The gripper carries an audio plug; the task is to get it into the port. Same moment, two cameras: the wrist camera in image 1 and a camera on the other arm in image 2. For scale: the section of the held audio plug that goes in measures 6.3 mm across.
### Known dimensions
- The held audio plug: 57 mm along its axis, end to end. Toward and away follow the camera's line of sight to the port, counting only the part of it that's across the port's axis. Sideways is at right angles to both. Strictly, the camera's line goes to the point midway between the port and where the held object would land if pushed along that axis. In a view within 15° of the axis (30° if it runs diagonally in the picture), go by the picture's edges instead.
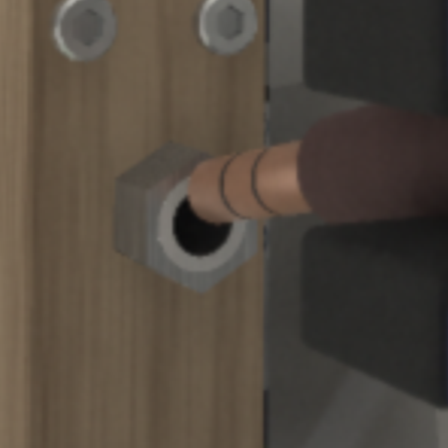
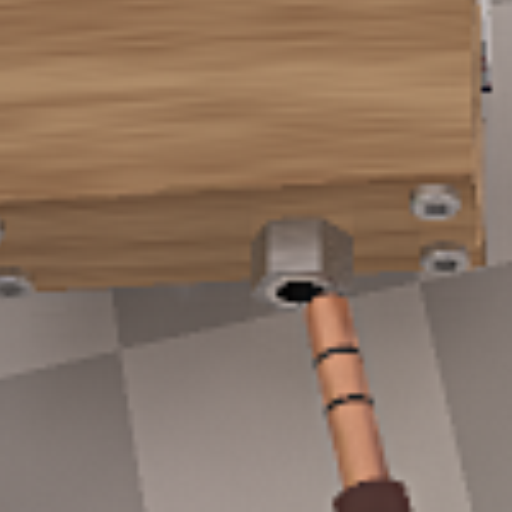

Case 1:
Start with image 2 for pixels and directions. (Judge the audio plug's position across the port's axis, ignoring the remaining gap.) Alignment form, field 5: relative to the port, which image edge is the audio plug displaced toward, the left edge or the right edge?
Right edge
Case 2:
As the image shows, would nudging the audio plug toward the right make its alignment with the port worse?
Yes
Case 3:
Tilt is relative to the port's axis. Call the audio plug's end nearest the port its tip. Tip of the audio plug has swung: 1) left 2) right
1
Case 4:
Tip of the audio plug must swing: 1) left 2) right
2
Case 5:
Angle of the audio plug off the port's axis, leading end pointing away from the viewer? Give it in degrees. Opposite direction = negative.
5
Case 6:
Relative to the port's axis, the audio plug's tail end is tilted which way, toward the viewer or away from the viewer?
Toward
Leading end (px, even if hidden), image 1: [214, 191]
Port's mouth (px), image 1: [202, 222]
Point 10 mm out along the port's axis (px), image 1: [247, 239]
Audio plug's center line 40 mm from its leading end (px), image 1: [402, 160]
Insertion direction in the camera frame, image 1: [-0.47, 0.03, 0.88]
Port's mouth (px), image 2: [300, 292]
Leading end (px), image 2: [324, 302]
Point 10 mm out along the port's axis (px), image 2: [299, 358]
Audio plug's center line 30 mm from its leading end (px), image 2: [369, 497]
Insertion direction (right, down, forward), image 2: [-0.07, -0.91, 0.42]
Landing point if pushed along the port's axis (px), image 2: [325, 292]
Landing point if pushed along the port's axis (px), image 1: [207, 189]
